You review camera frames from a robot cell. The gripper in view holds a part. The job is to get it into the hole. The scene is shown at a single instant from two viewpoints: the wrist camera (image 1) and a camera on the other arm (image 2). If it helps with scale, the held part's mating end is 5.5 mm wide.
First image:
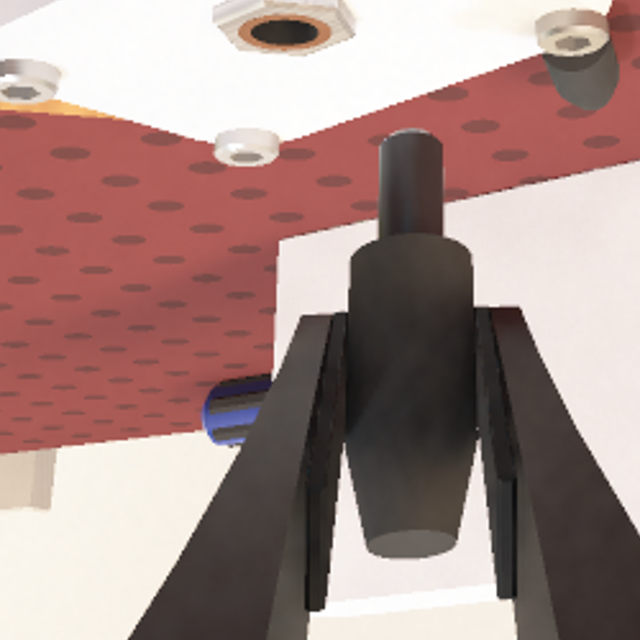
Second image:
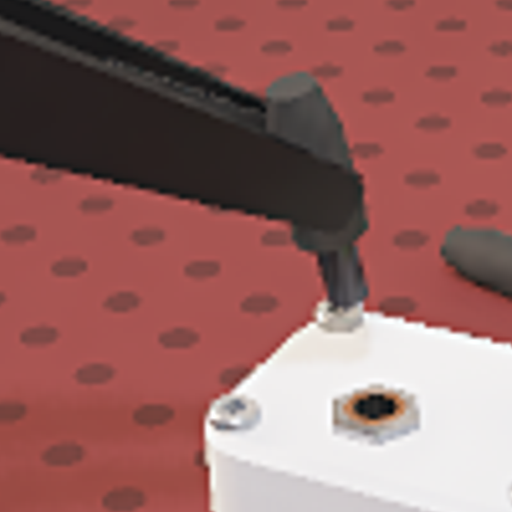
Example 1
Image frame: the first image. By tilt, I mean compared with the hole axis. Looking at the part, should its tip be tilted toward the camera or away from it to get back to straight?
toward
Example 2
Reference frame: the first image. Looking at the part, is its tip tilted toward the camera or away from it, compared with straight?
away
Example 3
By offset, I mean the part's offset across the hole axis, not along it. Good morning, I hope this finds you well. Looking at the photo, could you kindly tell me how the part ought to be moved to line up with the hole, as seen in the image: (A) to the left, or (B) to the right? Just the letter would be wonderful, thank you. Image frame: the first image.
A
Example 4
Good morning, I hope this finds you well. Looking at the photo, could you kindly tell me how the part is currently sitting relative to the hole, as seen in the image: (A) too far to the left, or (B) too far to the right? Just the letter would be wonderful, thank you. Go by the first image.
B
